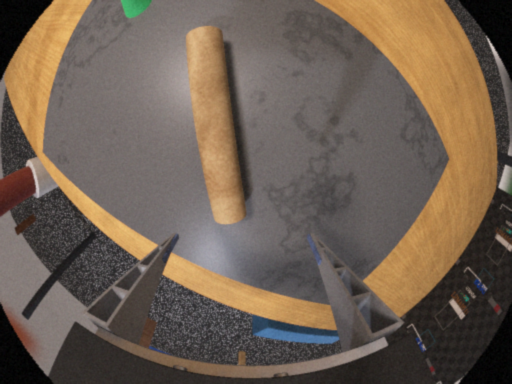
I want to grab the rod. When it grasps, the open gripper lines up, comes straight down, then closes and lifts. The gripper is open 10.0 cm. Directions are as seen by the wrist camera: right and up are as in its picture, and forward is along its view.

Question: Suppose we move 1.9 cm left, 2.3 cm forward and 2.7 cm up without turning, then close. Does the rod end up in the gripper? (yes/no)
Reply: no
